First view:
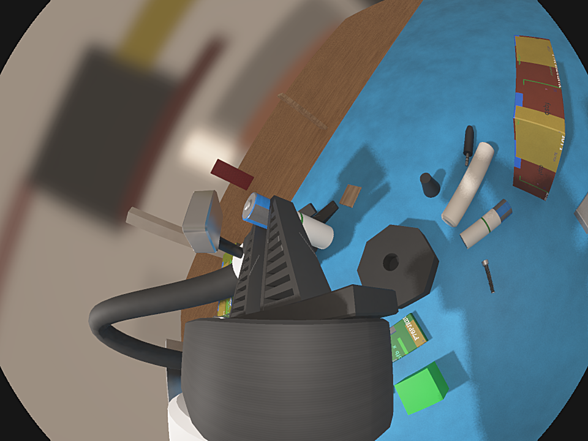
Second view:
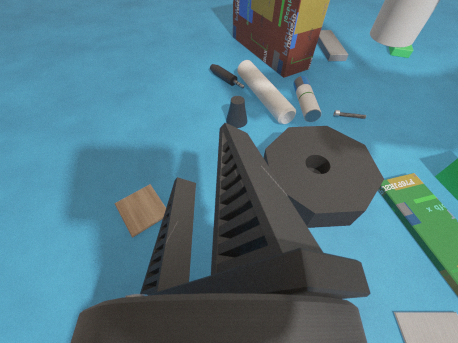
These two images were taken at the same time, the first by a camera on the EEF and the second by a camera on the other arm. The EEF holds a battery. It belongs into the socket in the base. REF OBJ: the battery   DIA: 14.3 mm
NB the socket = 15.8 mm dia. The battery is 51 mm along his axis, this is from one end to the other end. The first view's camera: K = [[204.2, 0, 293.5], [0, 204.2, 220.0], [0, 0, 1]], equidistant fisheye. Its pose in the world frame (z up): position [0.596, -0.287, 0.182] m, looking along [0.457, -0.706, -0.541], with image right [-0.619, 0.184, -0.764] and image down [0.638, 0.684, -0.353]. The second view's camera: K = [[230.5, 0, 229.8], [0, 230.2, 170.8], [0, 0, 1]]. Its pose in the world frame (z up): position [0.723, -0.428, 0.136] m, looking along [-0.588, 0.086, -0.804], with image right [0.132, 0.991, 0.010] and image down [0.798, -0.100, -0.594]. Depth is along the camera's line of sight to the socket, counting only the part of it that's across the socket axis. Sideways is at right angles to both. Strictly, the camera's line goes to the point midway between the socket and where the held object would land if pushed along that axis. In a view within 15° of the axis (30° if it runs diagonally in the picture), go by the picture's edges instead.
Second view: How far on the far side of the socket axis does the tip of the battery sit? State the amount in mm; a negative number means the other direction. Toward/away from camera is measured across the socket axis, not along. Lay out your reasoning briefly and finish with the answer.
The second view: tip at [390, 37], socket at [317, 164]
The first view: tip at [325, 237], socket at [390, 262]
Let g be the gap along the axis, d the offset away from the second view's camera, and s the offset to the right in the second view
s ≈ 2.5 mm
In the second view it looks 50.2 mm out along the axis: 0.68 g + 0.73 d - 0.01 s = 50.2
In the first view it looks 40.5 mm out along the axis: 0.46 g - 0.84 d - 0.28 s = 40.5
Solving: g = 79.7 mm, d = -5.4 mm
Answer: -5.4
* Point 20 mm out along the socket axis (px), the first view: [380, 256]
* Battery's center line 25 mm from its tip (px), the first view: [291, 223]
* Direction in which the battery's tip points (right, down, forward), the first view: [0.79, 0.34, 0.51]
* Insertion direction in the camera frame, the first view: [0.76, 0.35, 0.54]
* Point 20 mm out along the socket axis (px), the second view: [328, 142]
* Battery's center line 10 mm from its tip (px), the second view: [408, 4]
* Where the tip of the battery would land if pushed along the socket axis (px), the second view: [318, 171]
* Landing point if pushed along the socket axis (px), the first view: [385, 264]

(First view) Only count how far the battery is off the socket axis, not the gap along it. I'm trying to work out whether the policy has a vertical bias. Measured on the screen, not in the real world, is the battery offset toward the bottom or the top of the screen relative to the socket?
Bottom

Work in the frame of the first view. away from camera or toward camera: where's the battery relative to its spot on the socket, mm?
away from camera, 4.3 mm
